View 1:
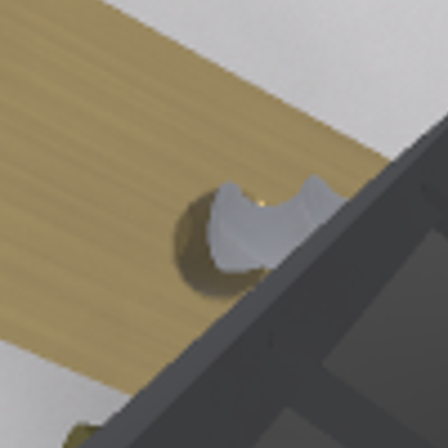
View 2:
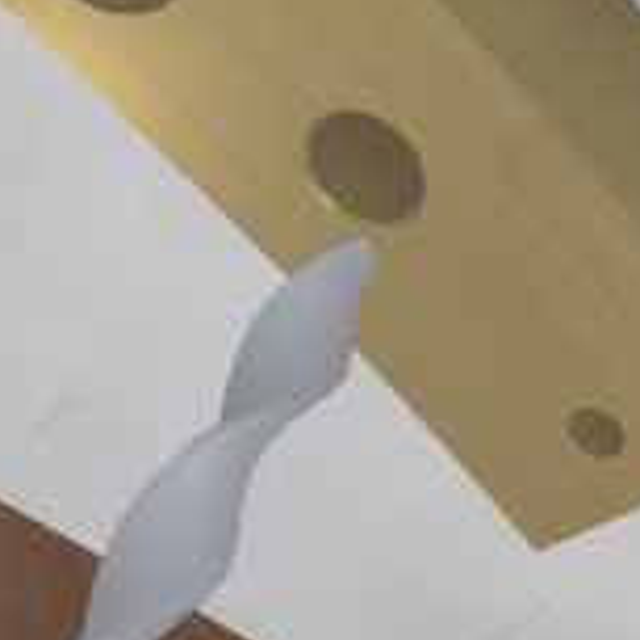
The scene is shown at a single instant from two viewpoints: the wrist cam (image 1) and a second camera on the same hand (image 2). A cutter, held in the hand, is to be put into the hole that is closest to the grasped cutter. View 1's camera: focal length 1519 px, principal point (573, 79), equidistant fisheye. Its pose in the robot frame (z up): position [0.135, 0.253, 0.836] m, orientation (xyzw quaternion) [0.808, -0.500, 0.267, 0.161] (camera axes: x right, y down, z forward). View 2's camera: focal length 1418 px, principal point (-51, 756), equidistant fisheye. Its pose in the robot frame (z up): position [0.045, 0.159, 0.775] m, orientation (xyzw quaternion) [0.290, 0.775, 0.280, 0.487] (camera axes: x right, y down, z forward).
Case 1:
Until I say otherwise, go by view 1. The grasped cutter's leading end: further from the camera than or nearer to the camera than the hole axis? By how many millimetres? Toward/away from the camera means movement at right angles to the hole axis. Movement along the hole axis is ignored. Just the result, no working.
6 mm nearer
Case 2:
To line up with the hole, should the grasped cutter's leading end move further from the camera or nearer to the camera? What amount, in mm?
6 mm further
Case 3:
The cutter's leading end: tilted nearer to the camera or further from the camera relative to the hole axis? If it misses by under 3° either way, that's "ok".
Further
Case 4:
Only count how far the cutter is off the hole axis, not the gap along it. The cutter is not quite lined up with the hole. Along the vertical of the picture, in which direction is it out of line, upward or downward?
Upward
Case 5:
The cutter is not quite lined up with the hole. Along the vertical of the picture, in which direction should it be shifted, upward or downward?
Downward
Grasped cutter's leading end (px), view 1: (227, 226)
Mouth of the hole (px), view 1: (225, 245)
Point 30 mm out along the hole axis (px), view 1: (324, 267)
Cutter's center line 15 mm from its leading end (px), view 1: (268, 227)
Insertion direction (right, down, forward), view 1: [-0.59, 0.01, 0.81]
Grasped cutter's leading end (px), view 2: (349, 269)
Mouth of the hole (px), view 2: (362, 170)
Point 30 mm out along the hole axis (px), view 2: (240, 308)
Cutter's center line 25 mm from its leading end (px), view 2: (255, 419)
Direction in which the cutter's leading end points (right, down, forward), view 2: [0.53, -0.79, 0.32]
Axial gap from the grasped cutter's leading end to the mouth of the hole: 13 mm
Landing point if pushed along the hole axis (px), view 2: (394, 214)
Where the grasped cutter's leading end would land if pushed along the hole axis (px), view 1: (191, 219)
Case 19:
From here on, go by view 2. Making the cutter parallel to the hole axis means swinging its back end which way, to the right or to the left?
Left
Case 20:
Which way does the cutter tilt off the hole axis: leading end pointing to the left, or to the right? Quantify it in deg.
5.3° left
